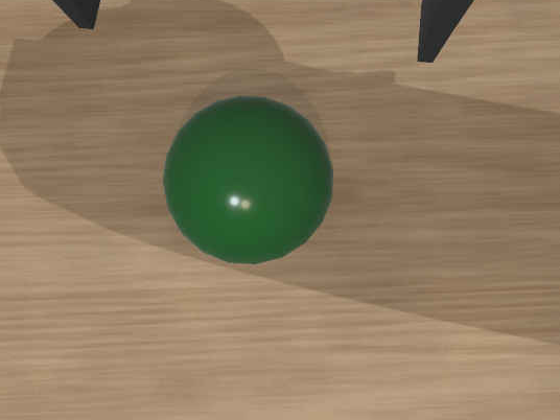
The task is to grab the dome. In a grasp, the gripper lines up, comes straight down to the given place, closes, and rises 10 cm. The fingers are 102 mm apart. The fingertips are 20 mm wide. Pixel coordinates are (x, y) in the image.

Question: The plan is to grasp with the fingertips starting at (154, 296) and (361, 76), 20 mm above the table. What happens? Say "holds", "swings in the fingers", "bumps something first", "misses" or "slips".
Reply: slips
